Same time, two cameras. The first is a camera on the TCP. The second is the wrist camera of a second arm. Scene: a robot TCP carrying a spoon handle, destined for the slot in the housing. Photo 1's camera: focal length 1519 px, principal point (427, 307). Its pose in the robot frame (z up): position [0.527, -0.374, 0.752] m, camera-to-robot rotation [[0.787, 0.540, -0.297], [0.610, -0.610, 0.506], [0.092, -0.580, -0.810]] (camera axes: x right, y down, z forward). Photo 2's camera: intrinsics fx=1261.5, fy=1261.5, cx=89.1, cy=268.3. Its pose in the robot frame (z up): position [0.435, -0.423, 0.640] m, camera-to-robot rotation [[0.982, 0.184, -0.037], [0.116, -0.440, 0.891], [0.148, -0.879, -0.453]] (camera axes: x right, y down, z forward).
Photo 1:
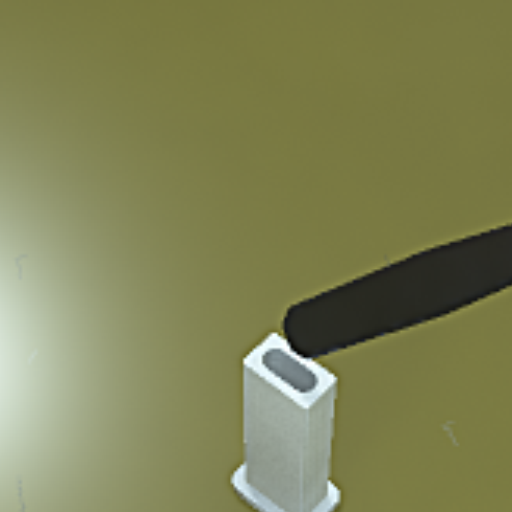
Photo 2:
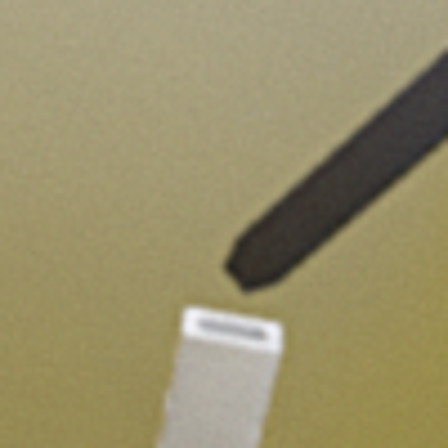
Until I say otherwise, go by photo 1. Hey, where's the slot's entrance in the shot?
(289, 370)

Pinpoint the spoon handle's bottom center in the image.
(290, 336)

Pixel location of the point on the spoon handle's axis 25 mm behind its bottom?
(365, 308)

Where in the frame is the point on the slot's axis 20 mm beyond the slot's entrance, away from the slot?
(292, 291)

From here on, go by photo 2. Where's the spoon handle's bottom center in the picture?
(235, 280)

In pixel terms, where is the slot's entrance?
(232, 329)

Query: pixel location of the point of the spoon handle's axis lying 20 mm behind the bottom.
(349, 180)

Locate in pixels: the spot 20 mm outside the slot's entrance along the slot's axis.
(264, 191)

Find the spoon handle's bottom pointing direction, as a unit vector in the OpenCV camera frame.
[-0.65, 0.62, 0.44]

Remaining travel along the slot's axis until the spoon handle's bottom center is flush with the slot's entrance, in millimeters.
6.5 mm

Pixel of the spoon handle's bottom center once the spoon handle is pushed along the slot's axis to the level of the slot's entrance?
(225, 323)

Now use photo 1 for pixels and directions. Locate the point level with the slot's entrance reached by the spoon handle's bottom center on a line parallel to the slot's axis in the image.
(290, 361)

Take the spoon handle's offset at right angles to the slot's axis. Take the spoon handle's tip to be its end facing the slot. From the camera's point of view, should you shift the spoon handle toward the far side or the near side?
The near side

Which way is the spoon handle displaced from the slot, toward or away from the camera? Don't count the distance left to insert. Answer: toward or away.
away

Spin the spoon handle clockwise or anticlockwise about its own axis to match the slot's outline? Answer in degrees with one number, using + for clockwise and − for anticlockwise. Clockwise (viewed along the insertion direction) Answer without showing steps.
-23

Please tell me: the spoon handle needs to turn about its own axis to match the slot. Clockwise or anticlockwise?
Anticlockwise

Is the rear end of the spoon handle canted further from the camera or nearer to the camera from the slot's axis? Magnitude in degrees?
24° nearer

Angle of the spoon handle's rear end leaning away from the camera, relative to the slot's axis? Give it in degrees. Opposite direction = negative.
-24

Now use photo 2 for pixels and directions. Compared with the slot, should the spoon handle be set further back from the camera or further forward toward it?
Further forward

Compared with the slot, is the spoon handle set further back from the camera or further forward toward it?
Further back
